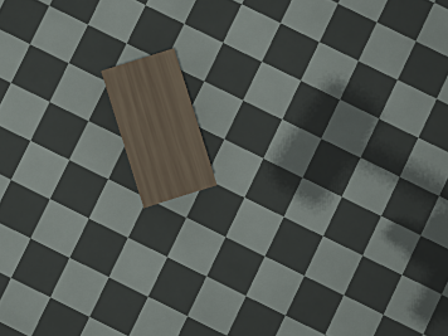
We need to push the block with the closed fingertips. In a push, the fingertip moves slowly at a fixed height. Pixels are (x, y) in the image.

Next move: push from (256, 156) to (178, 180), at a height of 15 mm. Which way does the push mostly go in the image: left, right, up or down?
left

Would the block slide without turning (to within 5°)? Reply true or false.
false
